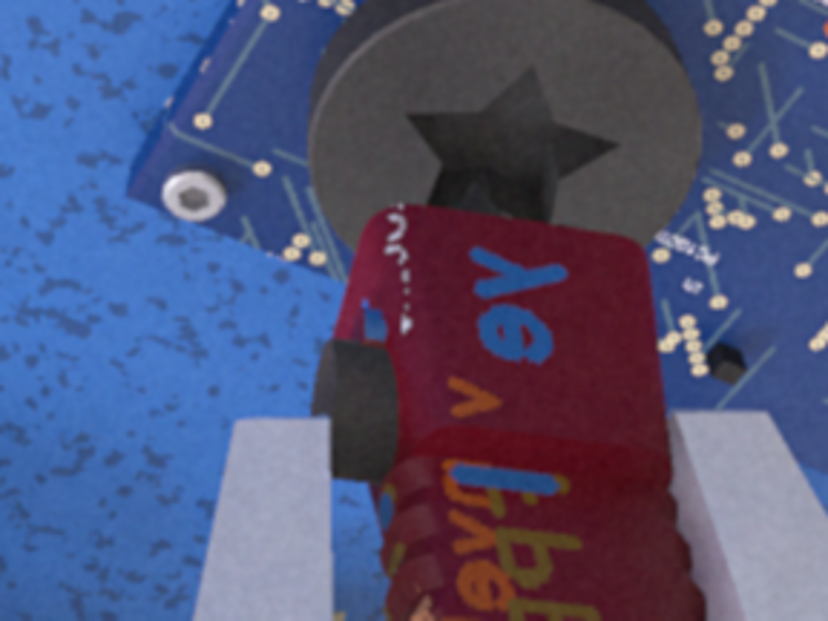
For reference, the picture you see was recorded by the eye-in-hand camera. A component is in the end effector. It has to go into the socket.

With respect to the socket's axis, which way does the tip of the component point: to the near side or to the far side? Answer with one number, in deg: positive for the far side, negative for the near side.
3.0

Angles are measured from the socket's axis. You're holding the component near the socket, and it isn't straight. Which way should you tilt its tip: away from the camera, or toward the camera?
toward

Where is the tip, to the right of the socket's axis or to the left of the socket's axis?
left

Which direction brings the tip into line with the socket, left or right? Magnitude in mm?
4 mm right

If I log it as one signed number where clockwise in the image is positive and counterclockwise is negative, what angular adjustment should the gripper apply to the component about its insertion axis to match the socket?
16.0°

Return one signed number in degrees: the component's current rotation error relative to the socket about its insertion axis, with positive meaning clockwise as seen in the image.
-16.0

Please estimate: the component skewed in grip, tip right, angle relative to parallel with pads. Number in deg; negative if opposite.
-1.4

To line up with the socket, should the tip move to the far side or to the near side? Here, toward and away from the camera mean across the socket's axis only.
near side

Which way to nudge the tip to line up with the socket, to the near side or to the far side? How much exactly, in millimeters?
2 mm to the near side
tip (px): (479, 259)
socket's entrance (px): (505, 157)
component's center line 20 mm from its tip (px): (515, 442)
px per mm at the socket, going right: 10.6
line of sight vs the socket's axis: 41.2°
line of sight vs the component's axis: 41.9°
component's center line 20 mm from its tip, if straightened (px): (505, 454)
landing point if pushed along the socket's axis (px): (468, 179)
